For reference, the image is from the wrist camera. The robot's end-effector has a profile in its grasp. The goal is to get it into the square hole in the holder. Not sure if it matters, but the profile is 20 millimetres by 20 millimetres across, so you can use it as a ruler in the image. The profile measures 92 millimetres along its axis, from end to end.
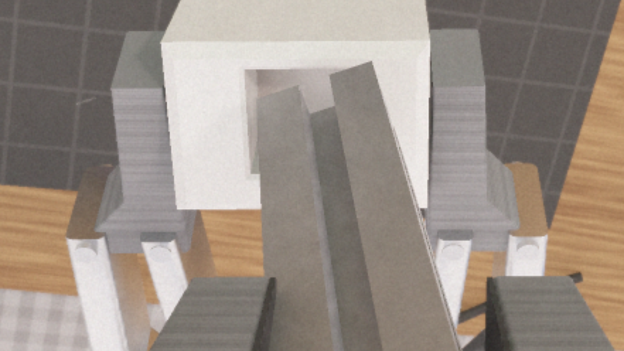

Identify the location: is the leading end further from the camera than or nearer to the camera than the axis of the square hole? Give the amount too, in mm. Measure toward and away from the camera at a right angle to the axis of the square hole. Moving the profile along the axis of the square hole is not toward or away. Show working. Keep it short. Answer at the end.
Leading end at x=332, y=131, square hole at x=304, y=124
Gap along the axis ≈ 10.9 mm
Pushed straight in, it lands at x=334, y=105
Its miss has a component of 22.5 px nearer to the camera
Scale that way ≈ 5.13 px/mm
Offset = 22.5 / 5.13 = 4.4 mm
So: Nearer, 4.4 mm
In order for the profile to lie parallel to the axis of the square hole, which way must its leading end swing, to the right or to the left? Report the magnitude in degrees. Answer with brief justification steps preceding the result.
Leading end at x=332, y=131
50 mm back along its center line: x=363, y=298
If it were straight, that would be at x=320, y=298
The difference has a component of 42.4 px to the right
At about 7.8 px/mm, that's 42.4 / 7.8 = 5.4 mm
Its rear end leans asin(5.4 / 50) = 6° that way, so its leading end points to the left
So: Right, 6°
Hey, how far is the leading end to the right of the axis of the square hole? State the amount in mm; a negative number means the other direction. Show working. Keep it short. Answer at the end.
Leading end at x=332, y=131, square hole at x=304, y=124
Gap along the axis ≈ 10.9 mm
Pushed straight in, it lands at x=334, y=105
Its miss has a component of 28.1 px to the right
Scale that way ≈ 5.65 px/mm
Offset = 28.1 / 5.65 = 5.0 mm
So: 5.0
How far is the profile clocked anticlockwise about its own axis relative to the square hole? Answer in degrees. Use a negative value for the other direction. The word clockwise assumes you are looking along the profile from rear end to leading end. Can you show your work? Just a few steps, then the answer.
Across its leading end, its midline runs from x=276, y=150 to x=389, y=112
Matched to the square hole, that would run from x=273, y=134 to x=391, y=128
So it's rolled about 17° anticlockwise
So: 17
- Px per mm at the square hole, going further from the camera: 5.1
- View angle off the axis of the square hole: 25°
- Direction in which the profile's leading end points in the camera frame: [-0.11, -0.44, 0.89]
